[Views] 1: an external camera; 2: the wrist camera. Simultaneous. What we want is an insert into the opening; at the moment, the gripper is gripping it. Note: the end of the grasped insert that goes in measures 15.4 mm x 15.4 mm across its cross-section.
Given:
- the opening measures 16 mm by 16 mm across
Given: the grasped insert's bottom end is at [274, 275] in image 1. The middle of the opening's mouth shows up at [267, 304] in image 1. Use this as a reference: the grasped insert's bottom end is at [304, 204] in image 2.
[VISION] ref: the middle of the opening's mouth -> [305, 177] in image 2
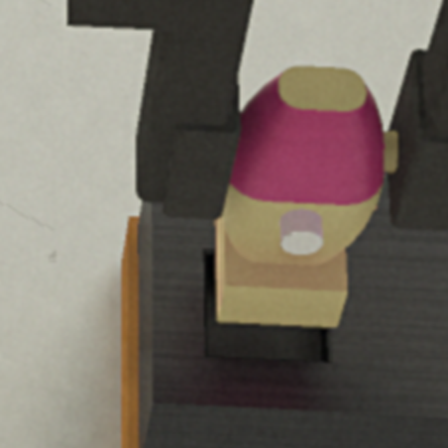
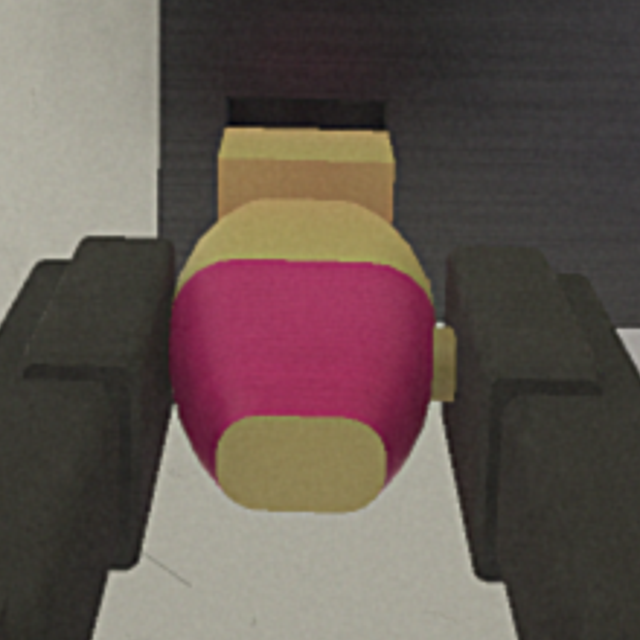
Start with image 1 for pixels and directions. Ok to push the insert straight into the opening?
Yes. It's lined up and straight, so slide it straight in.
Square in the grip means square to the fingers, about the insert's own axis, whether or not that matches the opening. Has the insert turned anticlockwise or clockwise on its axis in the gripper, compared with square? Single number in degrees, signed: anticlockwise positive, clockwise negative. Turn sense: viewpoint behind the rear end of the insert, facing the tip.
0
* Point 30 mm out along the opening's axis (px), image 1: [298, 180]
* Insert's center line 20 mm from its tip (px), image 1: [295, 192]
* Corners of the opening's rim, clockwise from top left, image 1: [206, 251], [324, 256], [329, 360], [208, 354]
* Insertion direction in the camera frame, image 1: [-0.02, 0.54, 0.84]
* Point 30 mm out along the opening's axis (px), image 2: [303, 311]
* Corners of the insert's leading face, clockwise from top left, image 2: [230, 129], [382, 133], [377, 277], [228, 273]
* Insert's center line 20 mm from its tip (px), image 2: [303, 297]
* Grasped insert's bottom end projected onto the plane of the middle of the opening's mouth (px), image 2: [305, 177]
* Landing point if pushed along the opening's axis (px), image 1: [267, 304]
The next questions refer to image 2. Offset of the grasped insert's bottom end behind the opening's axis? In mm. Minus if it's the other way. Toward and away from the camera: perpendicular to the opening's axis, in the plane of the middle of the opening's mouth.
0
